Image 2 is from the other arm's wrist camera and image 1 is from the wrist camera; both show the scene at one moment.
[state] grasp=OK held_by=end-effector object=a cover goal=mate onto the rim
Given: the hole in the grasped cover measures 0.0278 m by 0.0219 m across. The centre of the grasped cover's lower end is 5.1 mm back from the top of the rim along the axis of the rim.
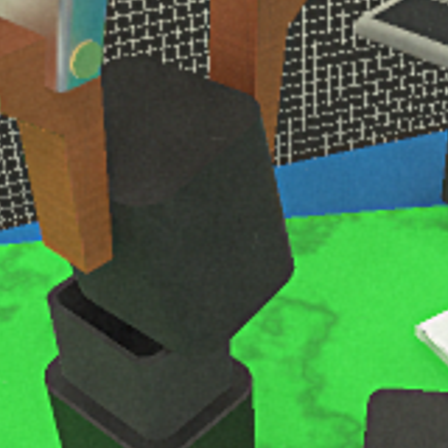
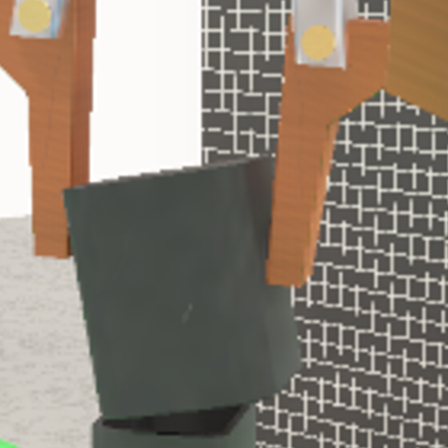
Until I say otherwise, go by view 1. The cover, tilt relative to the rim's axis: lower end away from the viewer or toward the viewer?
Away
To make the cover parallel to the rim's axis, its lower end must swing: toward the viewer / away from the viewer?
Toward
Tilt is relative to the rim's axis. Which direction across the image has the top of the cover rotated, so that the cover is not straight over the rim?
Left
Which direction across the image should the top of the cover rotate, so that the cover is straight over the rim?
Right
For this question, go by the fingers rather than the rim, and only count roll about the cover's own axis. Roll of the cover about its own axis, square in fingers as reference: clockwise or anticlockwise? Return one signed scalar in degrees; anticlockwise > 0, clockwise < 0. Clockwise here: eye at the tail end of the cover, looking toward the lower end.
0
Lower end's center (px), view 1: x=185, y=275
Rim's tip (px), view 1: x=136, y=299
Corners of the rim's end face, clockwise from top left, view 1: x=39, y=297, x=127, y=237, x=236, y=302, x=146, y=371
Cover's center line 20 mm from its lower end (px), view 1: x=155, y=186
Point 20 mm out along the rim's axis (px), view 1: x=123, y=205
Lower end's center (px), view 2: x=205, y=391
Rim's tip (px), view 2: x=176, y=411
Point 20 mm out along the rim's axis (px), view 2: x=176, y=282
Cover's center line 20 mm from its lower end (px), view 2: x=184, y=256
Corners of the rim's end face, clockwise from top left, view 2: x=85, y=429, x=133, y=386, x=259, y=394, x=225, y=439
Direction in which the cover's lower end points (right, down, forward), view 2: [0.14, 0.97, 0.19]
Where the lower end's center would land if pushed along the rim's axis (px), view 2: x=205, y=424
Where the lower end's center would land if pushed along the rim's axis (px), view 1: x=187, y=297
